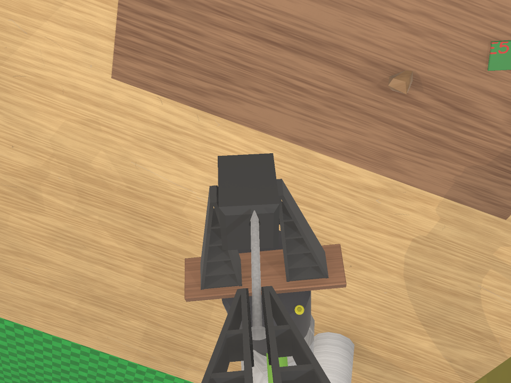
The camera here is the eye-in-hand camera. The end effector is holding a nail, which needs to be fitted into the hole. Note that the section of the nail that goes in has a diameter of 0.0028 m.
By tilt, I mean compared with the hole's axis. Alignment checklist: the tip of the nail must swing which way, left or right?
left

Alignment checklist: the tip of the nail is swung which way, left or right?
right

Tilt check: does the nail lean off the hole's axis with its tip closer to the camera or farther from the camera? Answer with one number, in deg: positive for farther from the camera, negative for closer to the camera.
0.0

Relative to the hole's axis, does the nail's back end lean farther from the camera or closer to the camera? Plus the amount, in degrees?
0.0°

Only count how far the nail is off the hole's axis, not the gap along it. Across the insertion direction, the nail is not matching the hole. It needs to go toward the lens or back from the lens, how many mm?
Back from the lens, 8 mm.

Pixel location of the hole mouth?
(254, 224)

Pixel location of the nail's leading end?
(254, 210)

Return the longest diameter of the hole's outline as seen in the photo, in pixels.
11

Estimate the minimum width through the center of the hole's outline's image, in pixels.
7

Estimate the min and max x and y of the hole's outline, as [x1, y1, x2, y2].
[249, 220, 260, 227]

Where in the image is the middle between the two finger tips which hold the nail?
(255, 298)

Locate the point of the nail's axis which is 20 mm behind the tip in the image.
(255, 257)

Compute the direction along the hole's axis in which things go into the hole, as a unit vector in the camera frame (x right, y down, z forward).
[-0.06, -0.71, 0.70]

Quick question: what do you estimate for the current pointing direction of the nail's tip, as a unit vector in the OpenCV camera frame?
[-0.02, -0.71, 0.70]

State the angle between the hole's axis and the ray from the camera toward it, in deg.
48.7

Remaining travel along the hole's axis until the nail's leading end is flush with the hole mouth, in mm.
1 mm

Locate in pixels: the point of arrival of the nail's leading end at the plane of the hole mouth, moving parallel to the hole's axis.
(254, 208)
